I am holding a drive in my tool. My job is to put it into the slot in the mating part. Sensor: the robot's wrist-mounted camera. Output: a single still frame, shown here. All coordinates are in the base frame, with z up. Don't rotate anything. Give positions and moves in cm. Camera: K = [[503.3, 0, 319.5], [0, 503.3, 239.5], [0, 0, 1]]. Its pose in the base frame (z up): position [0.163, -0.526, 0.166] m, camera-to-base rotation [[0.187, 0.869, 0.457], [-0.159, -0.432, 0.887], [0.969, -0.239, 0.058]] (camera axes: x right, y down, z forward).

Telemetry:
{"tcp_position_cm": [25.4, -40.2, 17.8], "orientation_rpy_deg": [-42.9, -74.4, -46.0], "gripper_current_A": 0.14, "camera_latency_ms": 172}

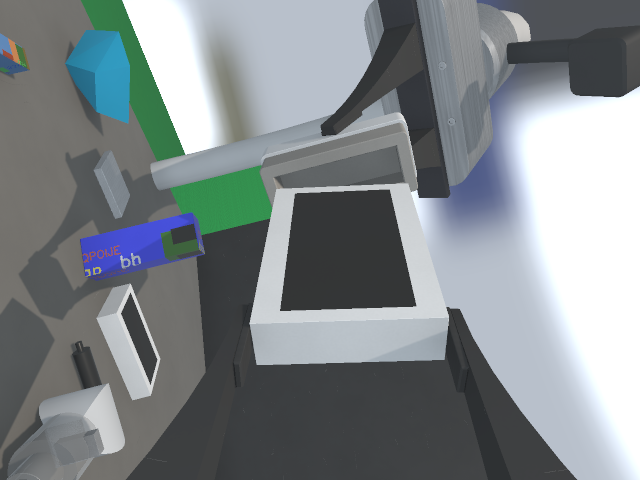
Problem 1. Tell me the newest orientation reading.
[-42.9, -74.4, -46.0]
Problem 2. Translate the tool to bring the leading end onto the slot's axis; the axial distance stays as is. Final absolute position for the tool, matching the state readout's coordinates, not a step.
[24.9, -40.2, 17.7]
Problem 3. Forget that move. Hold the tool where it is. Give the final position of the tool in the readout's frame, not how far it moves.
[25.4, -40.2, 17.8]
